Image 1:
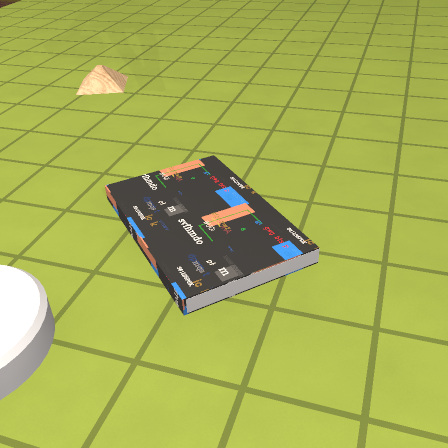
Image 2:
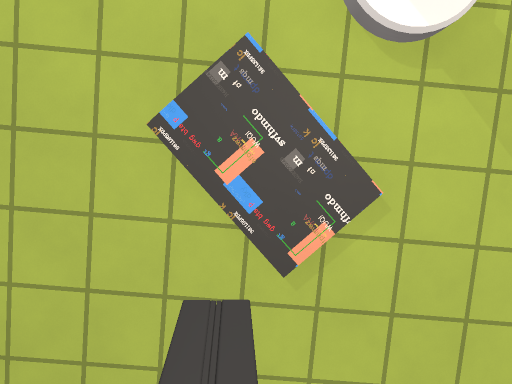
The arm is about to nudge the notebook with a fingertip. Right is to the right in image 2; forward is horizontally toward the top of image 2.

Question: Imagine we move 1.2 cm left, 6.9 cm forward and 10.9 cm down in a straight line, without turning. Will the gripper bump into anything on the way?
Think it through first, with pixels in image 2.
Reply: Path of the gripper's tip: (217, 311) to (213, 116)
Height above the table: 14.4 cm to 3.5 cm
Nothing is in the way.
Answer: No
